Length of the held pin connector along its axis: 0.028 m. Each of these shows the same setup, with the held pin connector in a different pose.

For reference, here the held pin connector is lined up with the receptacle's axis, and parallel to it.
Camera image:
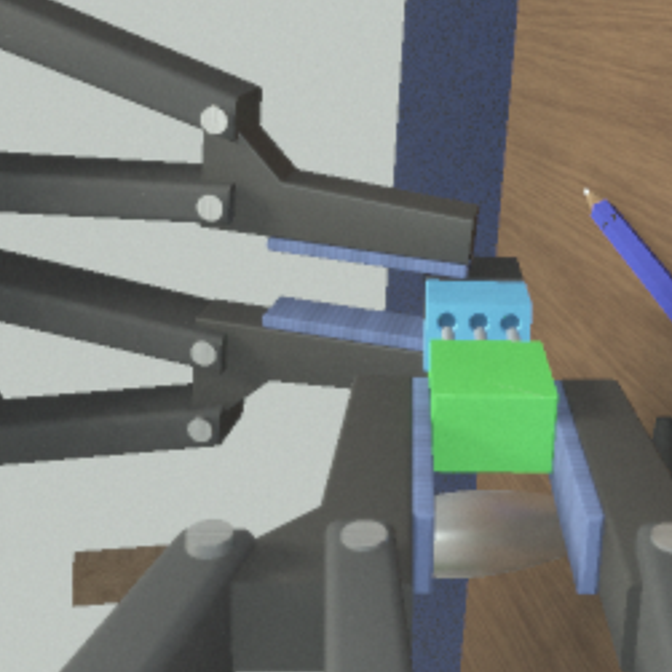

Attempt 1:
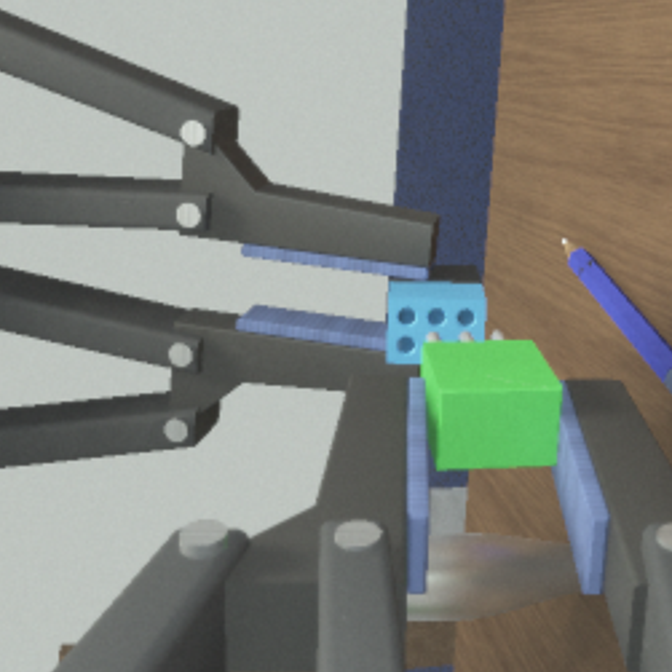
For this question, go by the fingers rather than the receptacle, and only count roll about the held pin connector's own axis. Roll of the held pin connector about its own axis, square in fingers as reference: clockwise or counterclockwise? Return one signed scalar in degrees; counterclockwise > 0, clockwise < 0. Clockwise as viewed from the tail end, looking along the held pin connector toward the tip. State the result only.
0

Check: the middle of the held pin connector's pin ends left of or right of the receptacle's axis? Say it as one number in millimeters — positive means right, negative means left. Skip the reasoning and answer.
+4
